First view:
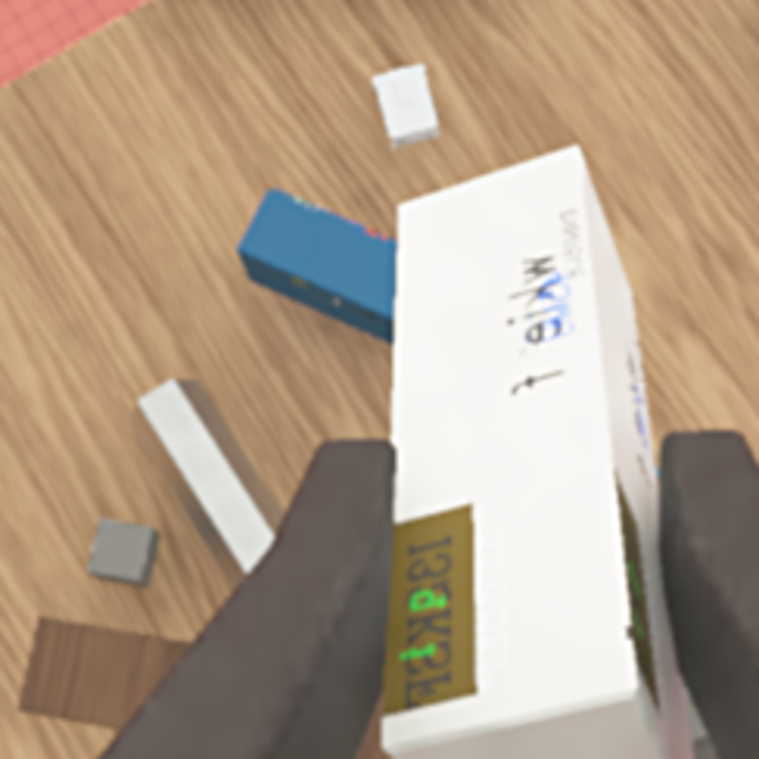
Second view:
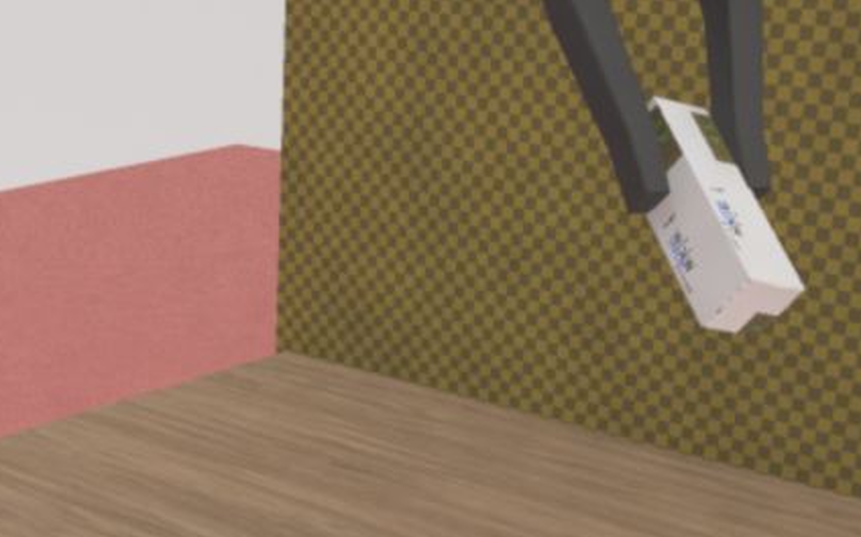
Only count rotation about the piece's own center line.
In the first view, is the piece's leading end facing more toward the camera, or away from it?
Away
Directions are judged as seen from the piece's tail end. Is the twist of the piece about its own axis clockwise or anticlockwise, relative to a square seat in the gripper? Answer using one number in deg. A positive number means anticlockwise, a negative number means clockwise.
18
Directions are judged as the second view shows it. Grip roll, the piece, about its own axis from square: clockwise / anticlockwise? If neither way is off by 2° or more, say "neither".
Clockwise
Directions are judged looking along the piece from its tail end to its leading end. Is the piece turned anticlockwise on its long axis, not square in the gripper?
Yes
